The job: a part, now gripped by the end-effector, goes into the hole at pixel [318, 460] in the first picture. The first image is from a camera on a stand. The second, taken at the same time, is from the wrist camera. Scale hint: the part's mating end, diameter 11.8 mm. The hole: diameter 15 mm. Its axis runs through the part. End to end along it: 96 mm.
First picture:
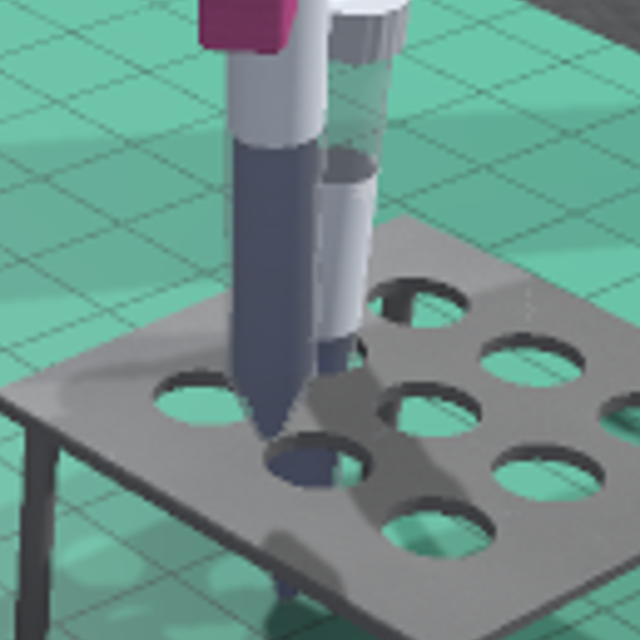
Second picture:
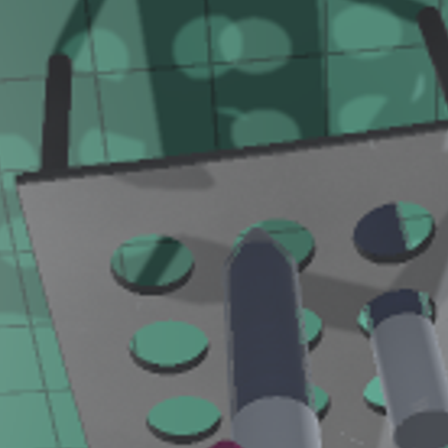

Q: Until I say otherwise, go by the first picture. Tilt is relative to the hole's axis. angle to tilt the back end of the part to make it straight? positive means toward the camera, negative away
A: -7°
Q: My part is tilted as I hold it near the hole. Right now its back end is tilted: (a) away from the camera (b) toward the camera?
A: b
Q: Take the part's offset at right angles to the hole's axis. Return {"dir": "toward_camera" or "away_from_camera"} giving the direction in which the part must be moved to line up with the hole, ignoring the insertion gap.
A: {"dir": "away_from_camera"}
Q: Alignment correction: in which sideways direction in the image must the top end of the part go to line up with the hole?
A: Right
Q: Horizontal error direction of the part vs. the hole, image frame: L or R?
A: L
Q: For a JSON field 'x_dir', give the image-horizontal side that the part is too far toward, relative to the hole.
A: left
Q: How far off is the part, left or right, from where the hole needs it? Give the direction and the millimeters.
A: 6.8 mm left
